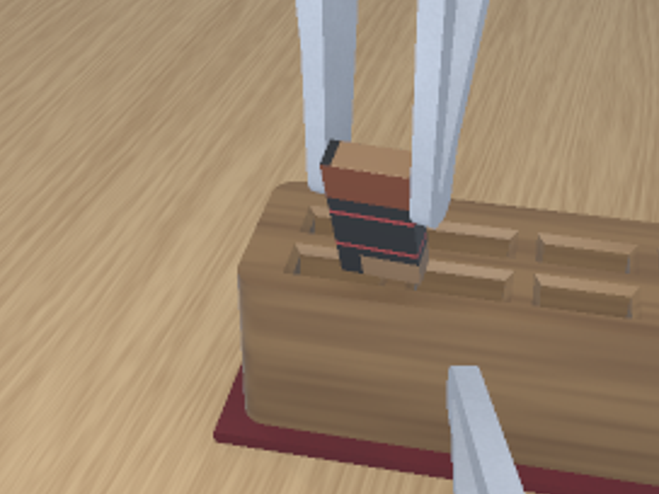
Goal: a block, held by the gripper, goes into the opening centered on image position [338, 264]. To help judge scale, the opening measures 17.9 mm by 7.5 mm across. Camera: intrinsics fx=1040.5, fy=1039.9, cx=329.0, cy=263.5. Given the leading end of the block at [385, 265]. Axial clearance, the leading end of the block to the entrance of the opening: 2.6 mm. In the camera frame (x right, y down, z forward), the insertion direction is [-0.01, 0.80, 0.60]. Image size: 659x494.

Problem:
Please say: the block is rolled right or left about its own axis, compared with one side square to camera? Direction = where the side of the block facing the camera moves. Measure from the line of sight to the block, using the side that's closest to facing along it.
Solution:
left
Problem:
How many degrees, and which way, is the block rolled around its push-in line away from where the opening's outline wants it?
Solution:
8° clockwise.
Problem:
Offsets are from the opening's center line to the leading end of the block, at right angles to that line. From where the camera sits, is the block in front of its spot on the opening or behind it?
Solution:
in front
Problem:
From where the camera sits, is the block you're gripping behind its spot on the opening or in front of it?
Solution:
In front
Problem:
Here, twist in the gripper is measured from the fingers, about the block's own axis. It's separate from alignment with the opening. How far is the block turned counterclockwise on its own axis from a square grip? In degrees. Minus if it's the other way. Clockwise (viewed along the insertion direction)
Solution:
10
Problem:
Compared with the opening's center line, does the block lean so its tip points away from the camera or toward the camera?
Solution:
away
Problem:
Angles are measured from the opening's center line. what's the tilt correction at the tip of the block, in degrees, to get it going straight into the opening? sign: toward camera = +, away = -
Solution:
+17°
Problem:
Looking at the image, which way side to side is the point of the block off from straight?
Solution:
Right
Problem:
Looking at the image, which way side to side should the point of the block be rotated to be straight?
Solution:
Left
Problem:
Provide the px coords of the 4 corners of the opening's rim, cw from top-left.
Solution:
[300, 248], [384, 258], [378, 280], [292, 269]
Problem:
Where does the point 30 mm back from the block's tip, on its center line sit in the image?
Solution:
[369, 165]
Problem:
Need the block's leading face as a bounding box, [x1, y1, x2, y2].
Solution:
[341, 246, 429, 284]
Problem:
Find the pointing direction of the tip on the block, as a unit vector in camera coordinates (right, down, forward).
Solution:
[0.14, 0.60, 0.79]
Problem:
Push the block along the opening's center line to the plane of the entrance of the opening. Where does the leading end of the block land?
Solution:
[384, 275]
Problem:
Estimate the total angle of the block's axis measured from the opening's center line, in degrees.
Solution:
18 degrees
